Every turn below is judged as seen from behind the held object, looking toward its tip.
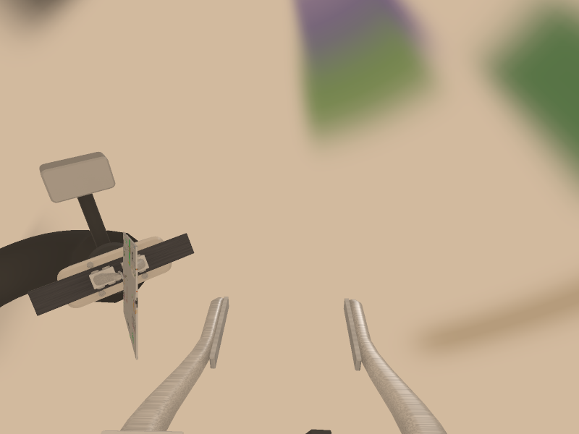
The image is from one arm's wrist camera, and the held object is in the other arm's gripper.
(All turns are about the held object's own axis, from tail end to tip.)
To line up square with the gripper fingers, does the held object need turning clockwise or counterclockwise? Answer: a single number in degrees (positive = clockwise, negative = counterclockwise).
19
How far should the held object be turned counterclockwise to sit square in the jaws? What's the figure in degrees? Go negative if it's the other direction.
-19
